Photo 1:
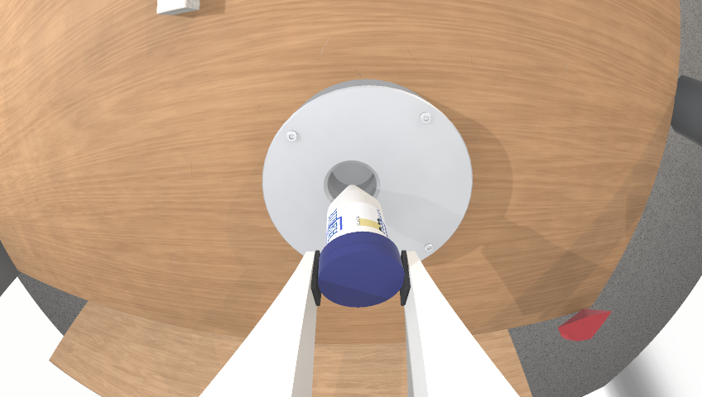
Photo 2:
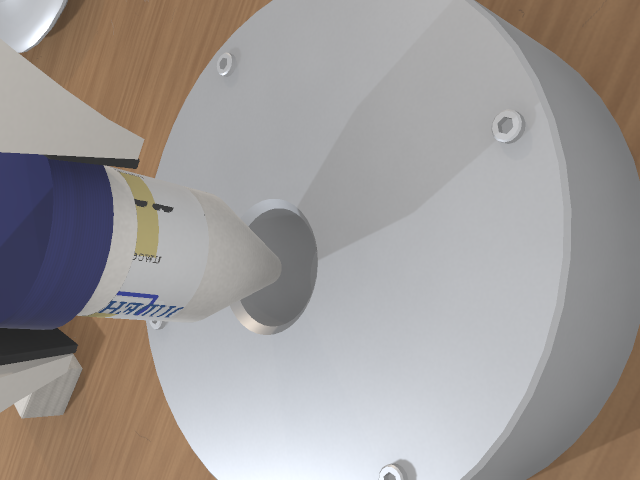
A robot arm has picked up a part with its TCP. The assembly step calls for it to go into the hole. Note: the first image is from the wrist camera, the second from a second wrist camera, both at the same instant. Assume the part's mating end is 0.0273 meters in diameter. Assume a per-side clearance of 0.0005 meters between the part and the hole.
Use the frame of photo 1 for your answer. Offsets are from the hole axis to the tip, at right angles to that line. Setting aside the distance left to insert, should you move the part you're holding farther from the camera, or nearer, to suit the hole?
Nearer

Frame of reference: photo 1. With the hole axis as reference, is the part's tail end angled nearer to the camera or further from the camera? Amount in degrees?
3 degrees further

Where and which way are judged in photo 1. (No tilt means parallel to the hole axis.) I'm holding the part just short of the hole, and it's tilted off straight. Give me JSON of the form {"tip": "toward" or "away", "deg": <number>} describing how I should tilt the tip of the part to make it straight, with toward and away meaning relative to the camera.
{"tip": "away", "deg": 3}

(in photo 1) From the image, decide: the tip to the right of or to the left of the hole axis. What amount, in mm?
0 mm
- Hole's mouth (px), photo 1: (351,186)
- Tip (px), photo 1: (352,189)
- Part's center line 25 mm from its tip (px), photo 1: (354,216)
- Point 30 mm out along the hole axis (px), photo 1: (350,215)
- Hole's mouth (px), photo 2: (267,266)
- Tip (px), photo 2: (270,269)
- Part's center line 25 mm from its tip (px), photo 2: (190,256)
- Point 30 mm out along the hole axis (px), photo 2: (161,255)
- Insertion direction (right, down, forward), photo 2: [0.67, 0.10, 0.73]
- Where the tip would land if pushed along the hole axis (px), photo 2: (271,269)
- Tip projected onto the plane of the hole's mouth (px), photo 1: (352,189)

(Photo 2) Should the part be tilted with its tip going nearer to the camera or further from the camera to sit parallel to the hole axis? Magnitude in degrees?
5 degrees nearer
